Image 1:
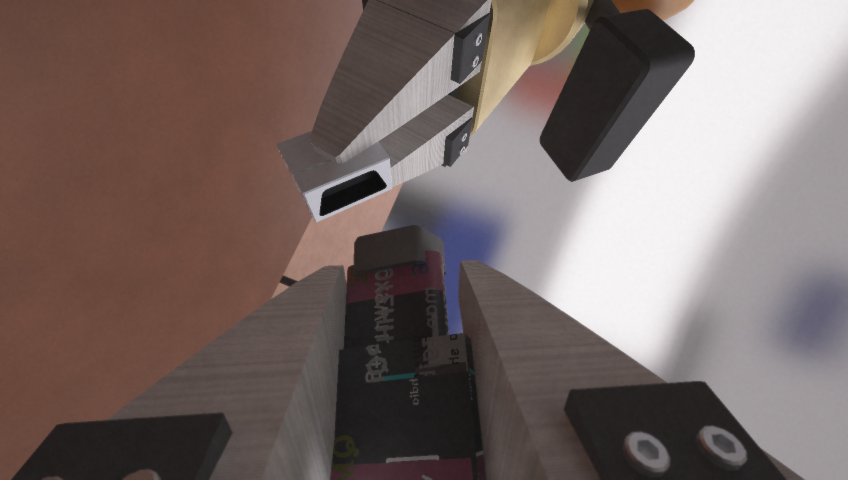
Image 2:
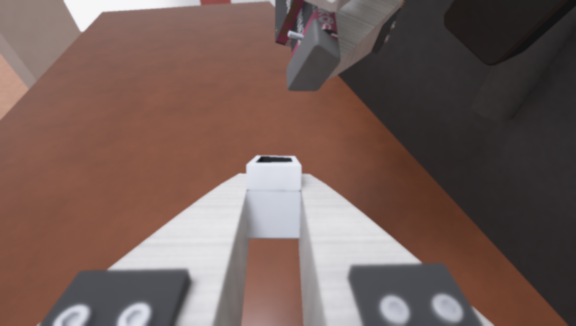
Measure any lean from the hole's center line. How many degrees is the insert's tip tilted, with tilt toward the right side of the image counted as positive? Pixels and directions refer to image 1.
27°
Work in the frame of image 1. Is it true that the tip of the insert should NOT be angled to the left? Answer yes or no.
no
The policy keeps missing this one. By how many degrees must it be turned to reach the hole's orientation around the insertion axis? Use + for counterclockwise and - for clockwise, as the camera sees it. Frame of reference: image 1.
-20°
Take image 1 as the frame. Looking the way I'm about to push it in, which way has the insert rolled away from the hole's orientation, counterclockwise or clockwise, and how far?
Counterclockwise, 20°.
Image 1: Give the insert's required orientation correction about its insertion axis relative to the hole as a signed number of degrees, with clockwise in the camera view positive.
20°
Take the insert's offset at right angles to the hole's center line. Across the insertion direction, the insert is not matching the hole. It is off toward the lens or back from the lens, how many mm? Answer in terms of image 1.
Toward the lens, 12.9 mm.
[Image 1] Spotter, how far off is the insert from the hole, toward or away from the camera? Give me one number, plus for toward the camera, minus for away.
+12.9 mm
